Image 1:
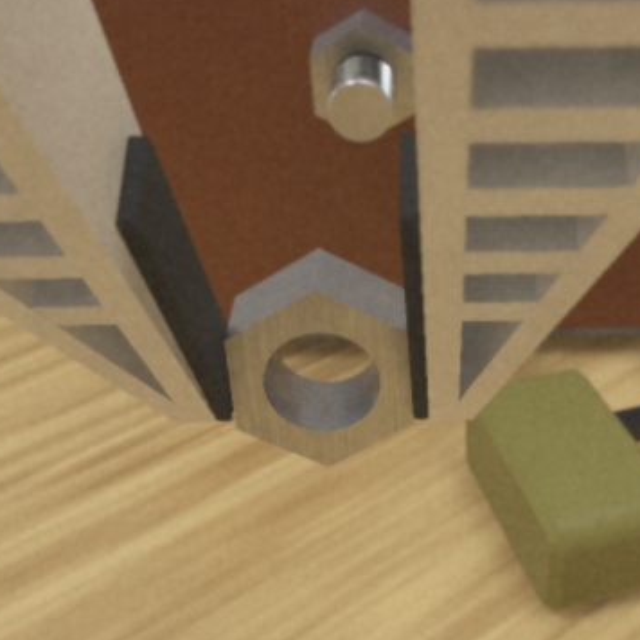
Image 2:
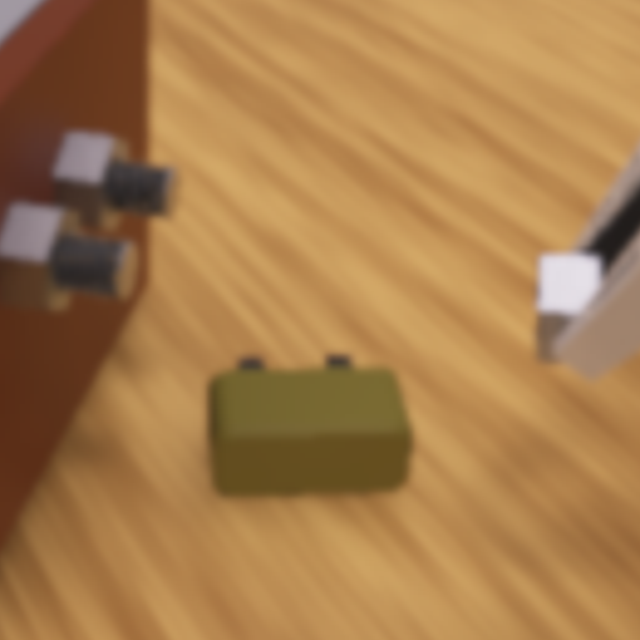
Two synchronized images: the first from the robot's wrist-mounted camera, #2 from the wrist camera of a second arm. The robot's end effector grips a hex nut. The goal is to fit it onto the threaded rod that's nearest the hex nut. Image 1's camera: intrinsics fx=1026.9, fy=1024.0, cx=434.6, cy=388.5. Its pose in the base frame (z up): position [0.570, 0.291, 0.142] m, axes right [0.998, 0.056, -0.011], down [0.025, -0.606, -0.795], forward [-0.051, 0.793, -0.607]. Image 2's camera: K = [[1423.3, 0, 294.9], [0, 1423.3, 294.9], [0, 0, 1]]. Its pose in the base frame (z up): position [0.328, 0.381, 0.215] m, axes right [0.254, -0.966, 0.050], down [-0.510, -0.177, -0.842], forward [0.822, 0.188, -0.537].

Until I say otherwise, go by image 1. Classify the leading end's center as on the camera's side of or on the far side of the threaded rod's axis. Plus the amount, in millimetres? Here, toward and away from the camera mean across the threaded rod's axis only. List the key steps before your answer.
Image 1: leading end at [326, 336], threaded rod at [359, 112]
Image 2: leading end at [537, 307], threaded rod at [129, 270]
Let g be the gap along the axis, d the offset away from image 1's camera, and s the offset to the right in image 1
s ≈ -0.1 mm
In image 1 it looks 25.1 mm out along the axis: 0.38 g + 0.92 d = 25.1
In image 2 it looks 74.1 mm out along the axis: 0.97 g + 0.1 d + 0.24 s = 74.1
Solving: g = 76.9 mm, d = -4.5 mm
Final answer: Camera's side, 4.5 mm
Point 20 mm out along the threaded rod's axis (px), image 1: [352, 160]
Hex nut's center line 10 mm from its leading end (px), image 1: [321, 382]
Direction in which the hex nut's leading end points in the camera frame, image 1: [-0.04, -0.54, 0.84]
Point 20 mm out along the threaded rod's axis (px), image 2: [230, 286]
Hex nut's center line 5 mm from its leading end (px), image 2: [564, 309]
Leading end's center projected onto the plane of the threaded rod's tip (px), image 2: [130, 247]
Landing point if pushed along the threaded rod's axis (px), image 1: [362, 85]
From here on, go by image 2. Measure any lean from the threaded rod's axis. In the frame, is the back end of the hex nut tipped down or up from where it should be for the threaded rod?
up
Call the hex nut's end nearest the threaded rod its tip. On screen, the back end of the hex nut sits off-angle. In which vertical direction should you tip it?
Down
